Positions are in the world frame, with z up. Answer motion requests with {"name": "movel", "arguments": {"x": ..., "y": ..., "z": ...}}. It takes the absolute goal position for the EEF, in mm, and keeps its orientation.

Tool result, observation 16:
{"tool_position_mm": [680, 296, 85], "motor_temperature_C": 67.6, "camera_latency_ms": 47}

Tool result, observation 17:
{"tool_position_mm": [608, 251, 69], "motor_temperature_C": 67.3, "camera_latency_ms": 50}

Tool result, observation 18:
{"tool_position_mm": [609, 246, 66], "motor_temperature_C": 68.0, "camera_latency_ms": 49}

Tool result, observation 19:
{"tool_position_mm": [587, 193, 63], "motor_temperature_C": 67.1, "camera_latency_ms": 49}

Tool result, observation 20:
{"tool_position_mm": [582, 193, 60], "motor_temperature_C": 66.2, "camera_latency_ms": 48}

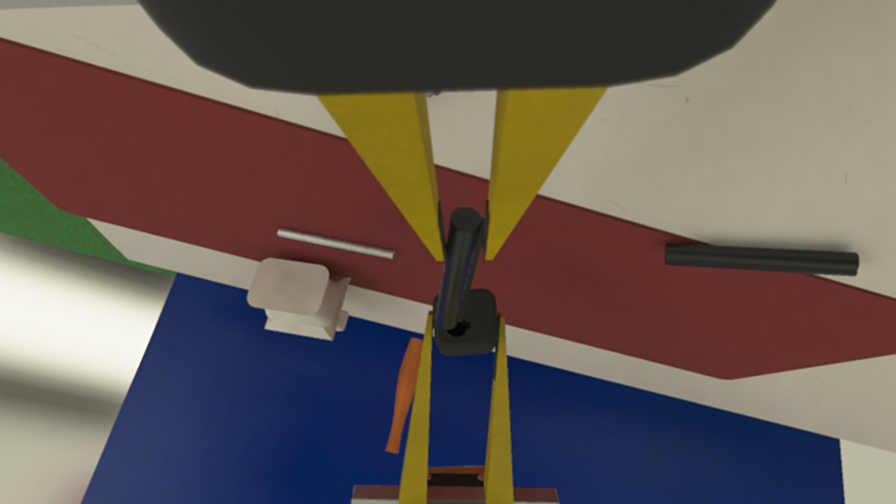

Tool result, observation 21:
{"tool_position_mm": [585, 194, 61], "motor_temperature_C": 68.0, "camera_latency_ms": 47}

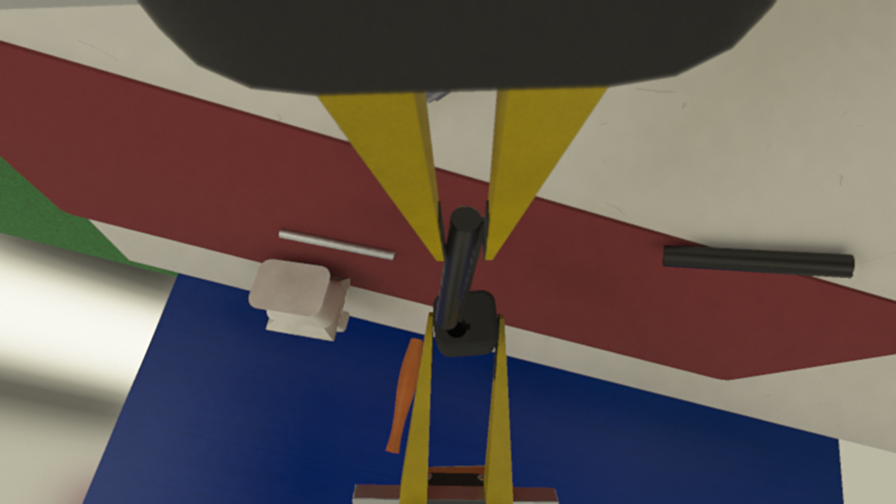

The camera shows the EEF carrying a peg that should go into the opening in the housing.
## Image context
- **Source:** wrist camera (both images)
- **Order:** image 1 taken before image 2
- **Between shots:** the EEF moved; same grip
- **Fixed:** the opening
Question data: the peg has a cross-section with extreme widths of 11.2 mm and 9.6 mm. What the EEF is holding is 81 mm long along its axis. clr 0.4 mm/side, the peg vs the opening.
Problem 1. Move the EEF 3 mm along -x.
{"name": "movel", "arguments": {"x": 582, "y": 194, "z": 61}}
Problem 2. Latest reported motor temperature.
68.0 C
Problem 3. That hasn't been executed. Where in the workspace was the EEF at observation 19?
[587, 193, 63]
